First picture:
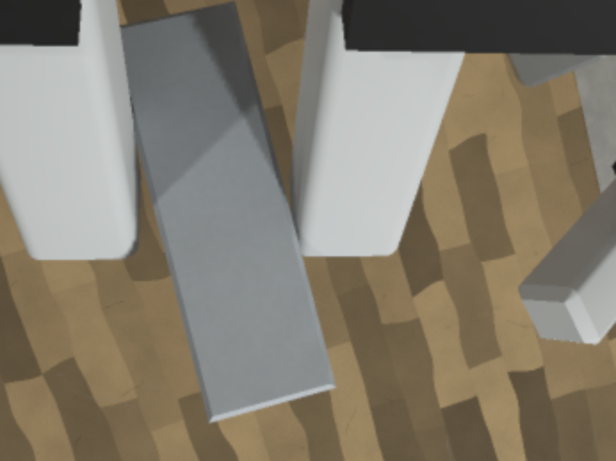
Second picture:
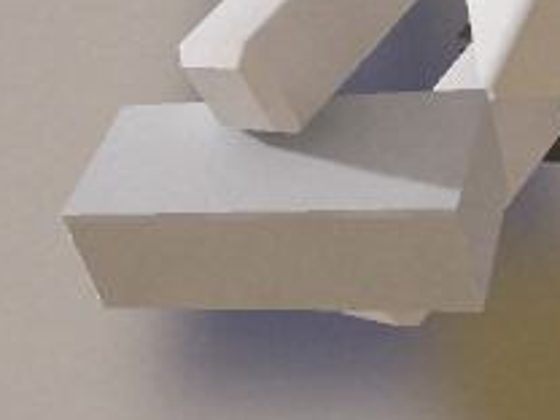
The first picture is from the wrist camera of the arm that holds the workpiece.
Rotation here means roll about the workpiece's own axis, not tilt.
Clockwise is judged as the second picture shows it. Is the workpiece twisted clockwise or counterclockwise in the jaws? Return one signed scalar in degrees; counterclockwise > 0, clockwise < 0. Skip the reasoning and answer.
-13.6
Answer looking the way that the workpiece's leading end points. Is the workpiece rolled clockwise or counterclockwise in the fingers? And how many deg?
counterclockwise, 13.6°
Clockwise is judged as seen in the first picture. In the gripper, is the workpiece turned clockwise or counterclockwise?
counterclockwise
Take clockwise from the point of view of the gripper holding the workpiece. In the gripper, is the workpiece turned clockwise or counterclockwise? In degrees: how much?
counterclockwise, 13.6°
